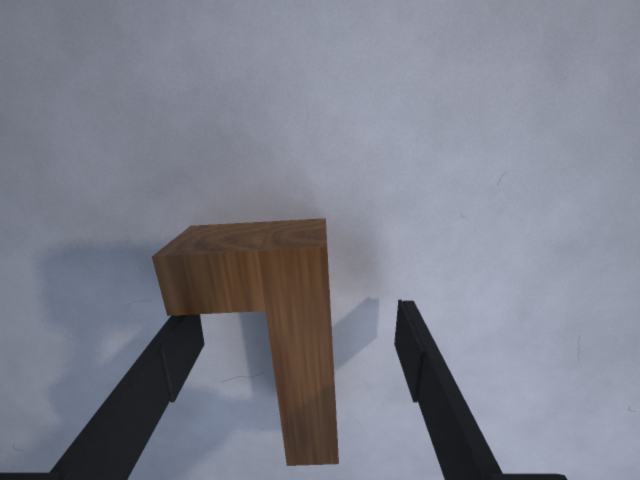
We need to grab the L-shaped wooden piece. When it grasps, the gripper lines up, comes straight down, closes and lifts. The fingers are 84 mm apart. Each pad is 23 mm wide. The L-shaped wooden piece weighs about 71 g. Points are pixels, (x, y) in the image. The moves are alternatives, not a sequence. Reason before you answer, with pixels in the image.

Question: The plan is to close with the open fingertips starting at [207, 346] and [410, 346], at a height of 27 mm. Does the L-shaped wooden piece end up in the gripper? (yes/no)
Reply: Way in: clear.
The fingers overlap it by 8 mm from their tips.
Width at the pads: 24 mm
Once gripped, the pads press on it head-on.
Weight: about 71 g
Center of mass: [286, 324], 9 mm horizontally from the middle of where it's gripped
The pads can hold that.
Answer: yes

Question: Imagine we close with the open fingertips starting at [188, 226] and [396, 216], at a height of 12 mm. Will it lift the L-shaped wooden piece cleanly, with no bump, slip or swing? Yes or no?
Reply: Way in: a finger hits the L-shaped wooden piece at [164, 255].
Answer: No

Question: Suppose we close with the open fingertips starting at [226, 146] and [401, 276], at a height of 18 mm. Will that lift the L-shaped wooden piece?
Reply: Way in: clear.
The fingers overlap it by 17 mm from their tips.
They meet a corner or a slope.
That's too steep for friction to hold.
Answer: No

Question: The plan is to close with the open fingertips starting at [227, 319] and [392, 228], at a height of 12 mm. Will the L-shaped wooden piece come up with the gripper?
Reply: Way in: clear.
The fingers overlap it by 23 mm from their tips.
Width at the pads: 39 mm
Once gripped, the pads press on it about 20° from head-on.
Weight: about 71 g
Center of mass: [286, 324], 20 mm horizontally from the middle of where it's gripped
The pads can hold that.
Answer: Yes

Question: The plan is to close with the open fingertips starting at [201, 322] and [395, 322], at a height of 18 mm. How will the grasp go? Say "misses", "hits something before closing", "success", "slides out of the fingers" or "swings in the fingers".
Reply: Way in: clear.
The fingers overlap it by 16 mm from their tips.
Width at the pads: 24 mm
Once gripped, the pads press on it head-on.
Weight: about 71 g
Center of mass: [286, 324], 7 mm horizontally from the middle of where it's gripped
The pads can hold that.
Answer: success
